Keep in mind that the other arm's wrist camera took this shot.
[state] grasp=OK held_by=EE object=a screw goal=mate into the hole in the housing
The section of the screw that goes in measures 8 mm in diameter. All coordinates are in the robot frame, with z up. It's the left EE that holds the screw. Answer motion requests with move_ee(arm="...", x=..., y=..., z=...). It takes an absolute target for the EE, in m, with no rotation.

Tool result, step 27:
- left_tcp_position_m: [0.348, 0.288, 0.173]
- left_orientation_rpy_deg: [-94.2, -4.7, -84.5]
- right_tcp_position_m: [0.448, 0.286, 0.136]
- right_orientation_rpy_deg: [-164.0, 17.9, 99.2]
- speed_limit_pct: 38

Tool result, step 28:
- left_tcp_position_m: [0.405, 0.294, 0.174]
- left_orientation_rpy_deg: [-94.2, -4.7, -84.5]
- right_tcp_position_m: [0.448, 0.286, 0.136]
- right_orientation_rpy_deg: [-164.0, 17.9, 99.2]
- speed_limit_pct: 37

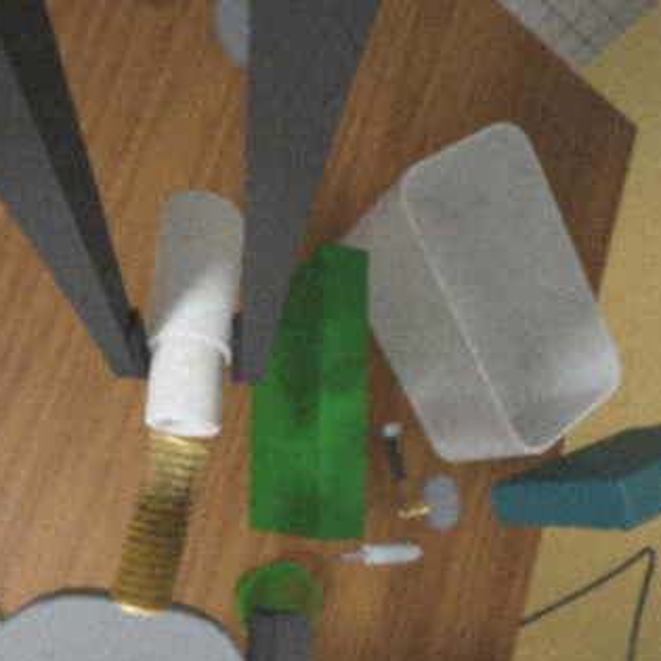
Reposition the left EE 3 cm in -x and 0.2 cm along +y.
move_ee(arm="left", x=0.375, y=0.296, z=0.174)

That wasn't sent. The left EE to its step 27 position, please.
move_ee(arm="left", x=0.348, y=0.288, z=0.173)

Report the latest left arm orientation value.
[-94.2, -4.7, -84.5]
